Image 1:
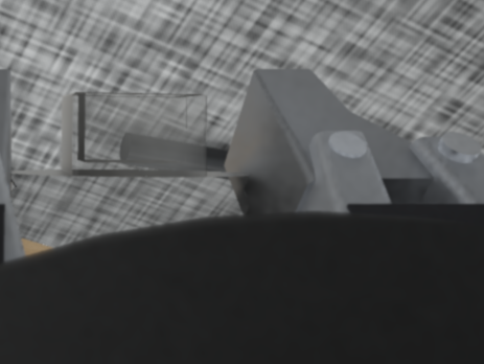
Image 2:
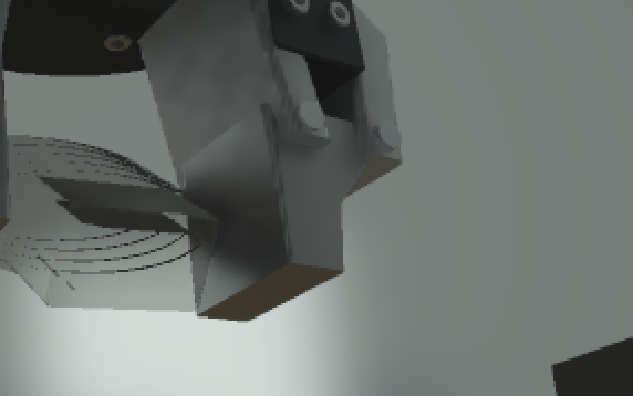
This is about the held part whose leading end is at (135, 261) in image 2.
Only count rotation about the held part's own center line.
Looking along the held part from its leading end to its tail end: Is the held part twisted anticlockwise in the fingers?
Yes
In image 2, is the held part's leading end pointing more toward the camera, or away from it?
Toward
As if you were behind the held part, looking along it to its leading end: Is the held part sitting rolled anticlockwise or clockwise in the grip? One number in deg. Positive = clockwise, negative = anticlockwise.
5
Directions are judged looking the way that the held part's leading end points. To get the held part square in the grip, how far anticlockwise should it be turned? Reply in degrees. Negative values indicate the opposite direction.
5
